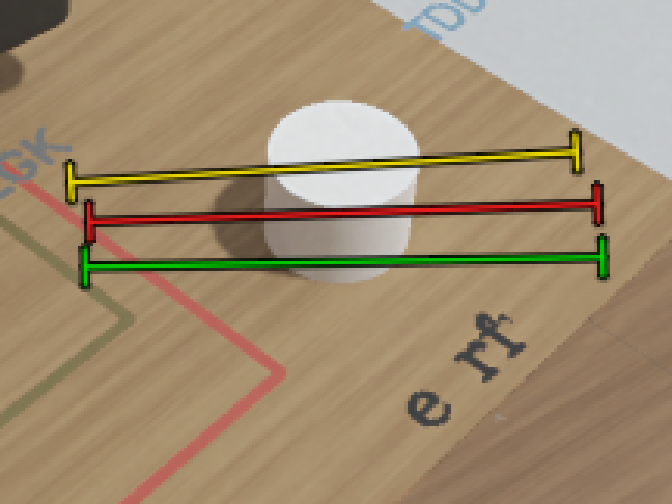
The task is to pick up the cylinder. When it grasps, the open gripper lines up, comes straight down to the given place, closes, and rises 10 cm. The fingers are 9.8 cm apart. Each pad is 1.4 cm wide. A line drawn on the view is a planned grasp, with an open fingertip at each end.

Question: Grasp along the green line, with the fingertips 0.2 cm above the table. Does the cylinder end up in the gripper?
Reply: Yes.
